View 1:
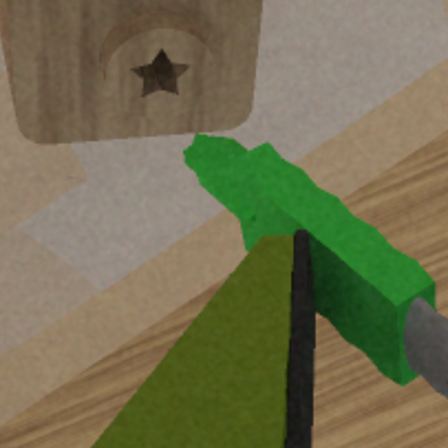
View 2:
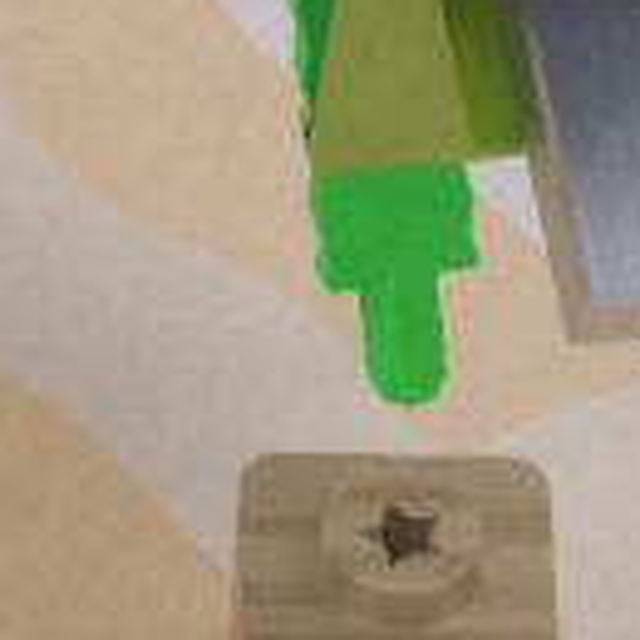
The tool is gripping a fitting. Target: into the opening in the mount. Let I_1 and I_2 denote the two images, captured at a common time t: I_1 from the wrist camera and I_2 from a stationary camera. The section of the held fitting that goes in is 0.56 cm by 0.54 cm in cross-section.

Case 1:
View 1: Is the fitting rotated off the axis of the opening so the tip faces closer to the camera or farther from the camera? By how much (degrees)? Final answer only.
farther, 2 degrees

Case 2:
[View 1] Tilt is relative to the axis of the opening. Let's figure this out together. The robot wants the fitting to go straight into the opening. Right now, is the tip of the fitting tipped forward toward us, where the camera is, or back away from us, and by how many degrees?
Back away from us, 2 degrees.

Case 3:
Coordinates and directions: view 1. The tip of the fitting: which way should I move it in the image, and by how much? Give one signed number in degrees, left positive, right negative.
-21°

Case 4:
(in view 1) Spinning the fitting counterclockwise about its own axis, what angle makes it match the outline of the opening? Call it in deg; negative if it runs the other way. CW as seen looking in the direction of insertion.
-11

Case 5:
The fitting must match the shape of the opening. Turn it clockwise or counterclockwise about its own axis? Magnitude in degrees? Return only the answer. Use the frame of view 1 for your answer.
clockwise, 11 degrees
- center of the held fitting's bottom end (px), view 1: [198, 147]
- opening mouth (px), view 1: [160, 75]
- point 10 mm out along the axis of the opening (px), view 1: [181, 135]
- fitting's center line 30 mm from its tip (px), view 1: [390, 312]
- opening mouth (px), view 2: [403, 534]
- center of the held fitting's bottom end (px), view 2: [411, 399]
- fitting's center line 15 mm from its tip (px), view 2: [391, 202]
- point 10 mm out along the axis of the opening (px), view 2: [412, 434]
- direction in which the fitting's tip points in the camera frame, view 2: [0.12, 0.86, 0.50]
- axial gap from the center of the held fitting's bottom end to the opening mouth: 12.1 mm
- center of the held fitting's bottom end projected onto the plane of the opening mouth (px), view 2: [401, 521]
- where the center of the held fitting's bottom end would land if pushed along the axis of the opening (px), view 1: [173, 73]

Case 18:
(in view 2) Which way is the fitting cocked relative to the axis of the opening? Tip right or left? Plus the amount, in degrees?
right, 10 degrees

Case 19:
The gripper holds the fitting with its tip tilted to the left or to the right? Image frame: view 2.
The tip is tilted to the right.
